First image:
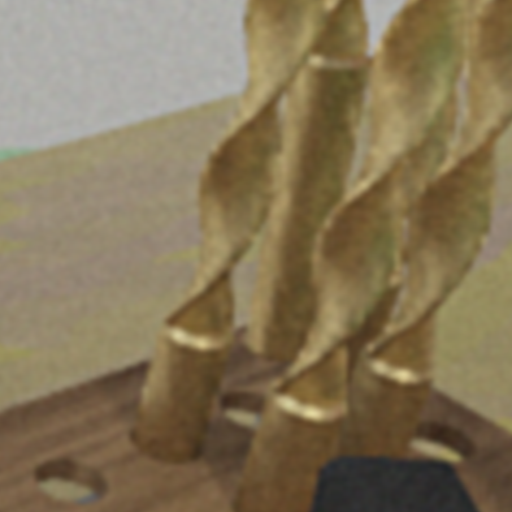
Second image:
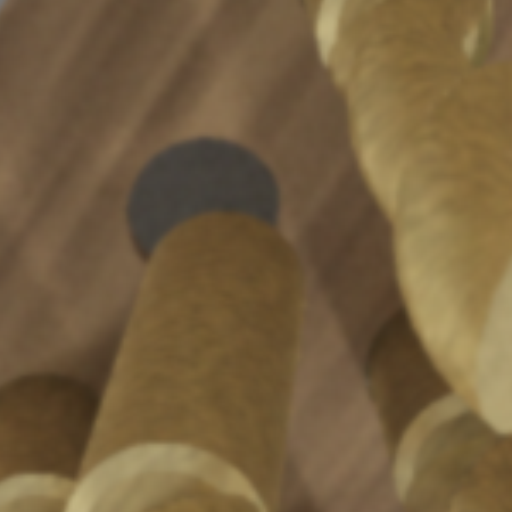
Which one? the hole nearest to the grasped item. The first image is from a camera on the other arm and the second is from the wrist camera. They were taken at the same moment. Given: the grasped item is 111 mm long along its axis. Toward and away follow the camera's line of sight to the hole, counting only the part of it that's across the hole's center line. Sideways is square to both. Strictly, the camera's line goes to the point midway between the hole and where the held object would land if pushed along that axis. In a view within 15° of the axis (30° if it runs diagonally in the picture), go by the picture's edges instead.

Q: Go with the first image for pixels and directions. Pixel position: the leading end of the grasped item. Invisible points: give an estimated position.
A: [279, 349]

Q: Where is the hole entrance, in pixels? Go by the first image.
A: [253, 409]

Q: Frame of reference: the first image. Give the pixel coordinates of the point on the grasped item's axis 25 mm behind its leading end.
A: [305, 205]

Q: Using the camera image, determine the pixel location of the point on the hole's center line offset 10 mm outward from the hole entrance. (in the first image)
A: [269, 357]

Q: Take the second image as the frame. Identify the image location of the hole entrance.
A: [205, 214]

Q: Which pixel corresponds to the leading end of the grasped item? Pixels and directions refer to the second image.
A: [225, 286]

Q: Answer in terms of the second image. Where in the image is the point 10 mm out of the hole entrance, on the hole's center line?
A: [209, 252]

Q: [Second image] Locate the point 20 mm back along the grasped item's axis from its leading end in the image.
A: [205, 375]

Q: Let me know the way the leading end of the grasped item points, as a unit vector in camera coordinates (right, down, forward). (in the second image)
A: [0.11, -0.36, 0.92]

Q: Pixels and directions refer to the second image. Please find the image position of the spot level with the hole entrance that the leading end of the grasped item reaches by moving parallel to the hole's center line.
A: [218, 236]

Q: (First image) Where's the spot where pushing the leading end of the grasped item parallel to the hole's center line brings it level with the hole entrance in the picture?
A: [258, 415]

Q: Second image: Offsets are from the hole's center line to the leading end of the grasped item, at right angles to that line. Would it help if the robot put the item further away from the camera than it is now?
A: No

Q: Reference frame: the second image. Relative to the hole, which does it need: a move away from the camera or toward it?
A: toward

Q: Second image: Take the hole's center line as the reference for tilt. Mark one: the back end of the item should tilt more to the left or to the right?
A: right

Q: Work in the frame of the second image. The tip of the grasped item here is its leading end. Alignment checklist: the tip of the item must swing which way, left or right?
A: left

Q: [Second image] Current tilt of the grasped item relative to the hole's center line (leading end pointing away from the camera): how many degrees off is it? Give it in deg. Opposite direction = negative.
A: 1.2

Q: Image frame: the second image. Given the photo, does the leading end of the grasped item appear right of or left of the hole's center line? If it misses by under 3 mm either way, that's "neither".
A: neither

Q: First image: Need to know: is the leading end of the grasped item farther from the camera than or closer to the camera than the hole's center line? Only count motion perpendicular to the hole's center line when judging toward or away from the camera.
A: closer

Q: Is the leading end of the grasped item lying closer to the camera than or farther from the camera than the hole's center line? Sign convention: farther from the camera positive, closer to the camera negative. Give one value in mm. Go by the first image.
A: -1.5
